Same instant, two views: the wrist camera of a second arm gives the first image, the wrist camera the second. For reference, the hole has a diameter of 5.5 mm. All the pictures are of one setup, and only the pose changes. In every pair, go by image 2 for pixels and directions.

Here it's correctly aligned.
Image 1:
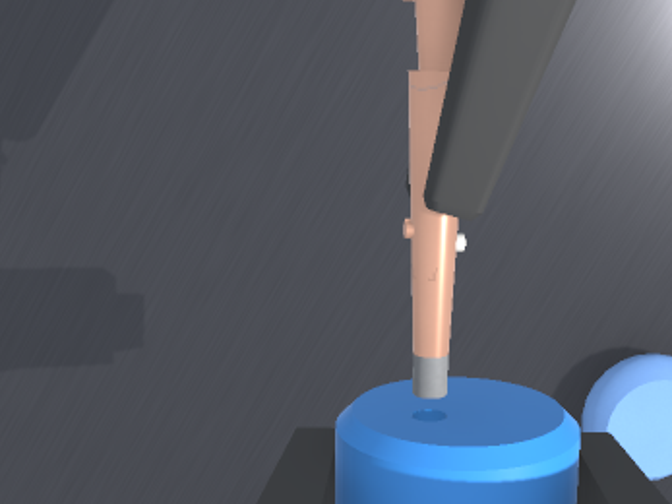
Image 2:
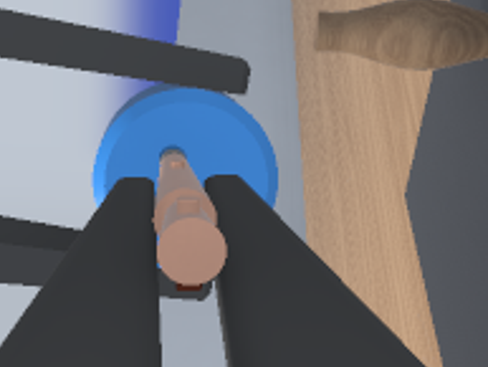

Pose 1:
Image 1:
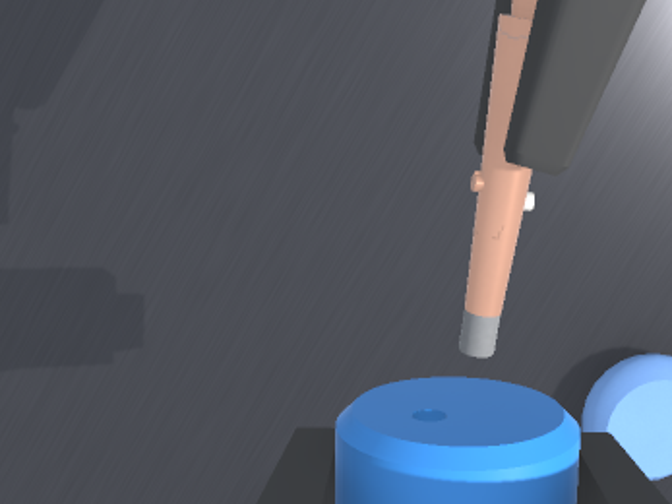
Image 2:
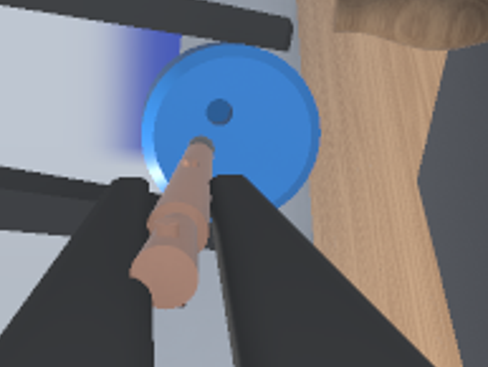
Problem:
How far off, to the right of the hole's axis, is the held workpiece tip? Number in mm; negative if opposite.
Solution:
-4
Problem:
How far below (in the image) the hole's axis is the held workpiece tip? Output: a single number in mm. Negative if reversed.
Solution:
6
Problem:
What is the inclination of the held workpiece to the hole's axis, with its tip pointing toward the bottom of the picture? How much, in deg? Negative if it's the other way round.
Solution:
-5
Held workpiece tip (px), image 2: (201, 148)
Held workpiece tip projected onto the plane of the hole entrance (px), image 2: (197, 140)

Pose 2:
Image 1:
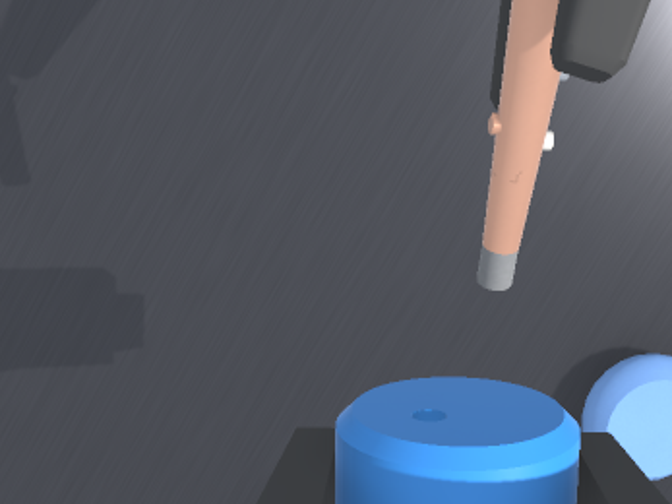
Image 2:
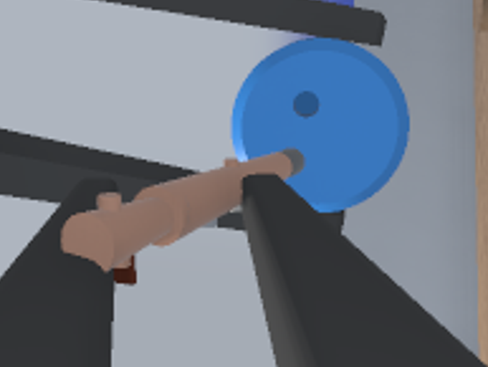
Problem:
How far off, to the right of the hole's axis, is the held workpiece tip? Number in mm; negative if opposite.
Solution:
-2
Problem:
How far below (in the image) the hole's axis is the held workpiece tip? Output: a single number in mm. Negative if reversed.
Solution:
9
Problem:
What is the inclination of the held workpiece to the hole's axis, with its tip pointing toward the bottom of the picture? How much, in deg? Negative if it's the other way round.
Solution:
-2
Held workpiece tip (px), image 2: (292, 161)
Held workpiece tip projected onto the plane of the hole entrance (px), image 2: (295, 145)

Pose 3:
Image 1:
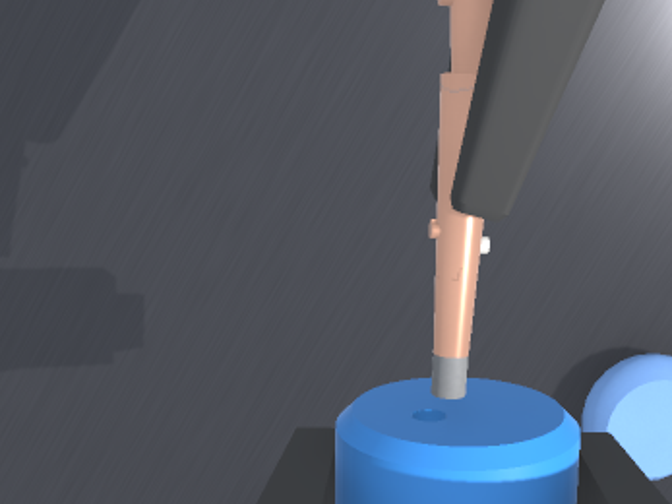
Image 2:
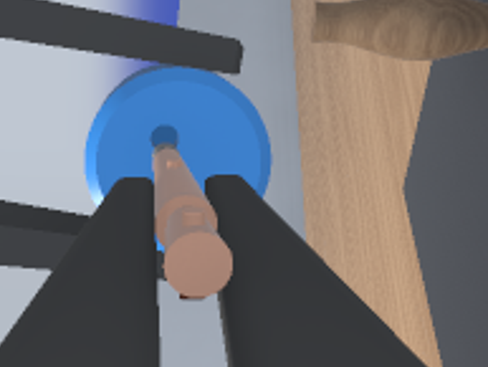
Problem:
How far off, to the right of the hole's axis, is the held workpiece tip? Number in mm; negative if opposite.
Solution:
0
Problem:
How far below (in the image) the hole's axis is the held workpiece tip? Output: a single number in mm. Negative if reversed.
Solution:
3
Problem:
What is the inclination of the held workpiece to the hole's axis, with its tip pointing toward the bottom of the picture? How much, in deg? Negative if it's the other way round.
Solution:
-3
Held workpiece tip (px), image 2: (165, 155)
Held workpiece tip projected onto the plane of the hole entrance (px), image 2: (165, 152)

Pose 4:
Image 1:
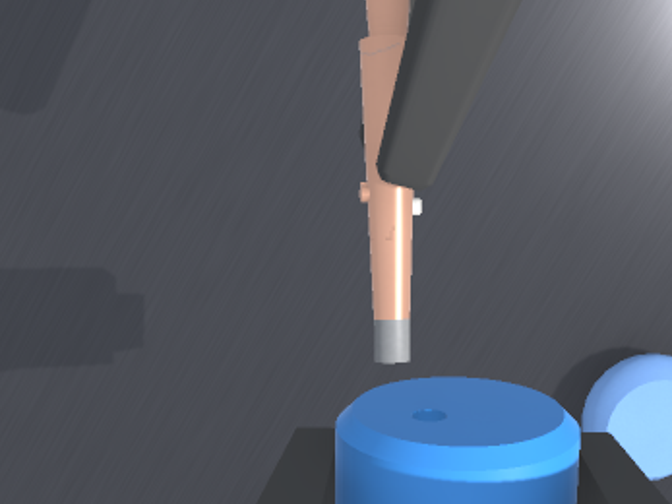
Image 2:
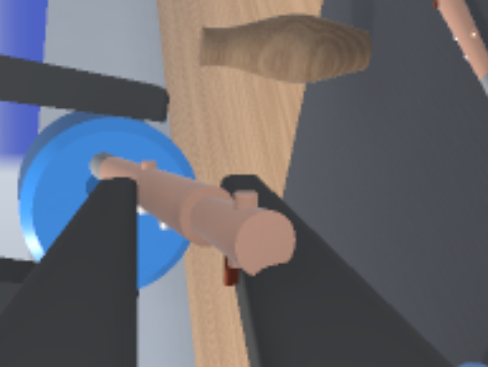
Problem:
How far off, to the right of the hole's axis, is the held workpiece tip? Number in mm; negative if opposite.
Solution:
0
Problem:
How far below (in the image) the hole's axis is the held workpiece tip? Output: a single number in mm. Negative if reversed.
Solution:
-6
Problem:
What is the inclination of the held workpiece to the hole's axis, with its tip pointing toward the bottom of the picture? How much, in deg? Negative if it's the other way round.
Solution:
0
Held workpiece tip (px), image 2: (102, 165)
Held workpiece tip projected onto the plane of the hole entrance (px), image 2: (97, 158)

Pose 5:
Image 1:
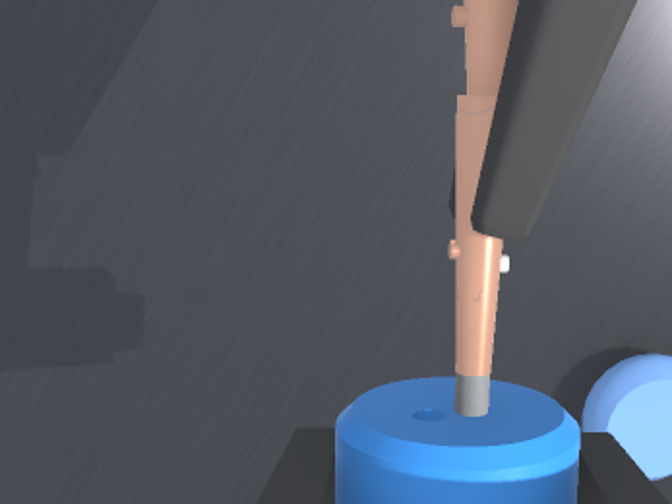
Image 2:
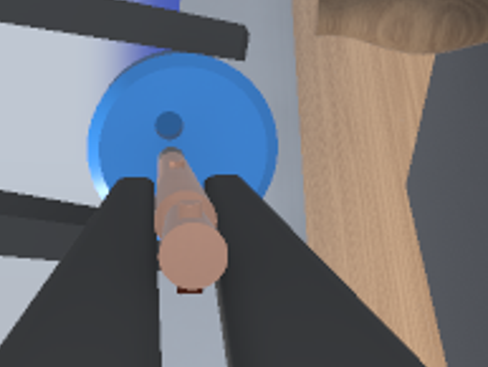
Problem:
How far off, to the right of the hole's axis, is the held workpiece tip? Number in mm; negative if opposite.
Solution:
0
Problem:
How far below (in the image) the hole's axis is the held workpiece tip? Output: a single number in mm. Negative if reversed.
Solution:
7
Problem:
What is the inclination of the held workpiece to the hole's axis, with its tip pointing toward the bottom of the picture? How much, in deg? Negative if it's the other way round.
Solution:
-1
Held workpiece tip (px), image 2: (171, 159)
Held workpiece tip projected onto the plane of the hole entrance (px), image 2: (171, 159)
